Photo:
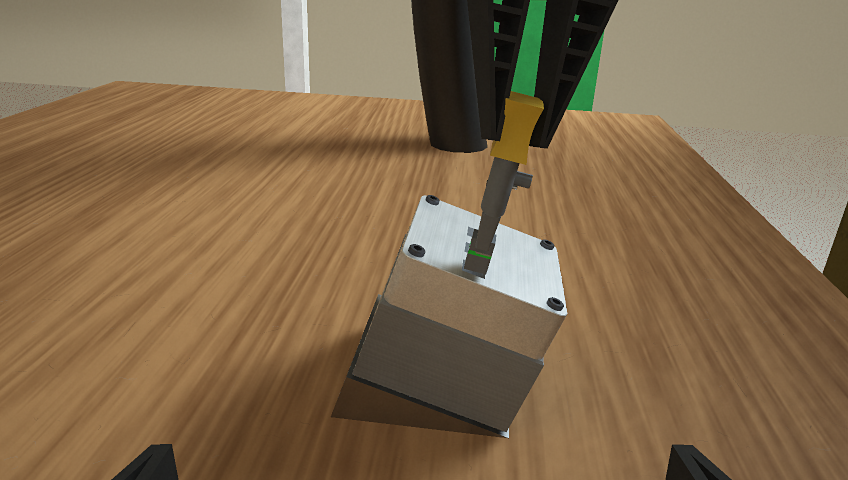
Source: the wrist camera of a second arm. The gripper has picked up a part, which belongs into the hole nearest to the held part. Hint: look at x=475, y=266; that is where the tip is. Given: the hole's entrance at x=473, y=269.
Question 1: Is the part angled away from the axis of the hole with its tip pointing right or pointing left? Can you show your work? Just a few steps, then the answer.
Tip at x=475, y=266
50 mm back along its center line: x=511, y=144
If it were straight, that would be at x=529, y=150
The difference has a component of 18.6 px left
At about 2.86 px/mm, that's 18.6 / 2.86 = 6.5 mm
Its tail end leans asin(6.5 / 50) = 7° that way, so its tip points right
Final answer: right

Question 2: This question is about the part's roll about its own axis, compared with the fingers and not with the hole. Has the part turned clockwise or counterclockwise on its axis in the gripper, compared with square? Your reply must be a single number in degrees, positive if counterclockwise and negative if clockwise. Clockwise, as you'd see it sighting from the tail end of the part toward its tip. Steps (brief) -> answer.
Across its tip, its midline runs from x=465, y=264 to x=486, y=269
Square in the fingers, that would run from x=465, y=265 to x=485, y=267
So it's rolled about 21° clockwise
Final answer: -21

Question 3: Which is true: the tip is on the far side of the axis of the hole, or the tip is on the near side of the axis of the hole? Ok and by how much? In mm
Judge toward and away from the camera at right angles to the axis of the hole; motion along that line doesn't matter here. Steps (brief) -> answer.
Tip at x=475, y=266, hole at x=473, y=269
Gap along the axis ≈ 2.7 mm
Pushed straight in, it lands at x=473, y=272
Its miss has a component of 3.6 px to the near side
Scale that way ≈ 1.13 px/mm
Offset = 3.6 / 1.13 = 3.2 mm
Final answer: near side, 3.2 mm

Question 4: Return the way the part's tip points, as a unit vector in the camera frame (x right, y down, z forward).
[-0.22, 0.88, 0.42]

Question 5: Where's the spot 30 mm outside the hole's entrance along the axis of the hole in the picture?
x=504, y=202

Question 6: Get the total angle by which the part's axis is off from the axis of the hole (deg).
8°
